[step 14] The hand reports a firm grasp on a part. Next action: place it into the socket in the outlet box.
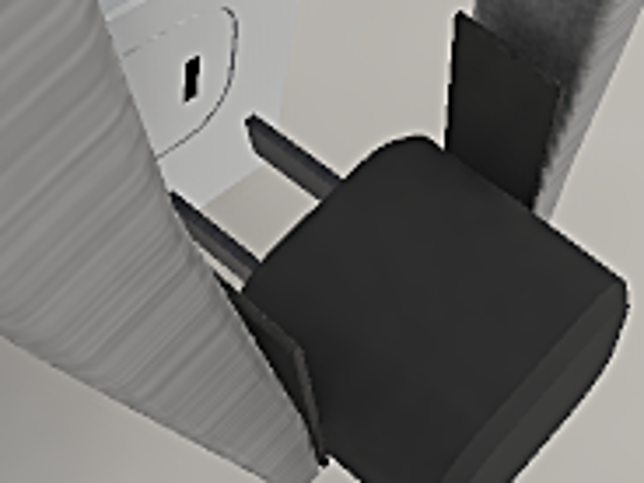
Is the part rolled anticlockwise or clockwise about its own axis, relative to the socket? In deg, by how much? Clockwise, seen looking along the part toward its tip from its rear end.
Anticlockwise, 16 degrees
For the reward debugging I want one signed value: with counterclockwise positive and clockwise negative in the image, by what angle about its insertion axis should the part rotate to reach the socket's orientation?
-16°
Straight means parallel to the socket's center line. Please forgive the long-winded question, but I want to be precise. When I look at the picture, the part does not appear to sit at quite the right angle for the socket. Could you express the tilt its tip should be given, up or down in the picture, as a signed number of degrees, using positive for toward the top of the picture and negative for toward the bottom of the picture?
+2°
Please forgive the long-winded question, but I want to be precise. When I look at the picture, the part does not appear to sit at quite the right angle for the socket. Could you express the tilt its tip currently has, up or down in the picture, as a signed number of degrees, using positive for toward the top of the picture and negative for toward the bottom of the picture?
-2°
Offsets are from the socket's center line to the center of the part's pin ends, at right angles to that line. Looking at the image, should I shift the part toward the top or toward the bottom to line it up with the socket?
Shift it toward the top of the image.
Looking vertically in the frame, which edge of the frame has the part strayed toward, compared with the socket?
The bottom edge
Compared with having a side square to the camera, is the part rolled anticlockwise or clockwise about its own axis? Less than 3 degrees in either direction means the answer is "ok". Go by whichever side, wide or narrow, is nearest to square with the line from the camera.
Clockwise
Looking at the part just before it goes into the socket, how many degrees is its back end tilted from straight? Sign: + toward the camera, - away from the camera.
+4°
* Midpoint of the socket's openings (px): (151, 104)
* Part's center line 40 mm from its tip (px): (488, 385)
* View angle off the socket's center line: 59 degrees
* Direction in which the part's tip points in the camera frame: [-0.74, -0.61, 0.27]
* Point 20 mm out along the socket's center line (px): (270, 203)
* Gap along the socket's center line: 0.0119 m
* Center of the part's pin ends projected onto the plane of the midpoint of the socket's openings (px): (143, 110)
